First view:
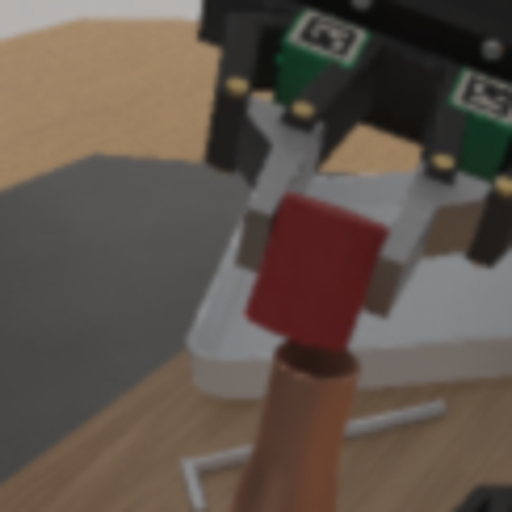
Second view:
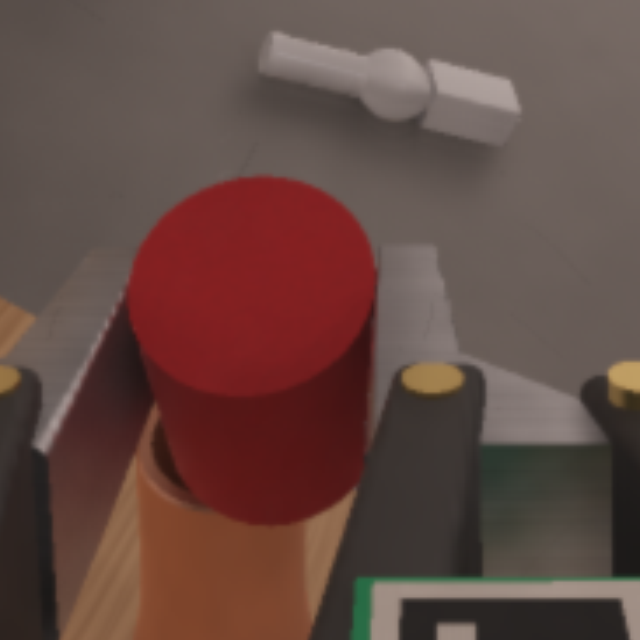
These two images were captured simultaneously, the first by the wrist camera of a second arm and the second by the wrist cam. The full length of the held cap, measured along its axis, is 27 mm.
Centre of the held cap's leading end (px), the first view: (296, 331)
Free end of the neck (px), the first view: (318, 358)
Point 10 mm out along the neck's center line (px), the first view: (327, 316)
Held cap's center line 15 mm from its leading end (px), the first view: (319, 264)
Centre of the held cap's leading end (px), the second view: (277, 417)
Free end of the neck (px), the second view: (222, 438)
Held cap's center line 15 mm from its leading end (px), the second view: (264, 344)
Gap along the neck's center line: 4.3 mm
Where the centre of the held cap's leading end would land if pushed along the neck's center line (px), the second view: (276, 446)
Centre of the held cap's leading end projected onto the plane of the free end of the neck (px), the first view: (292, 349)

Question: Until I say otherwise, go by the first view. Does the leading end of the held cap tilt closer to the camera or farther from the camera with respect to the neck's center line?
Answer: Closer

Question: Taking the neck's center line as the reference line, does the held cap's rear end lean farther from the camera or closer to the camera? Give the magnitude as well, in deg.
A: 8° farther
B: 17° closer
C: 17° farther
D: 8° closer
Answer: C

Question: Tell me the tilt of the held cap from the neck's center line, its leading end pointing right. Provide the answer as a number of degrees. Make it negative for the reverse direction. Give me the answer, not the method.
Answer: -7

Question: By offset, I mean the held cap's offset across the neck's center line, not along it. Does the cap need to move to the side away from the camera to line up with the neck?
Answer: No

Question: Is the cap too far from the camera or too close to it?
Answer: Too far from the camera, by 1.6 mm.

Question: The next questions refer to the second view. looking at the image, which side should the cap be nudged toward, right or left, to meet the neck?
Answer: left

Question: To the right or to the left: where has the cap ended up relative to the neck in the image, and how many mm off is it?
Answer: To the right, 5.7 mm
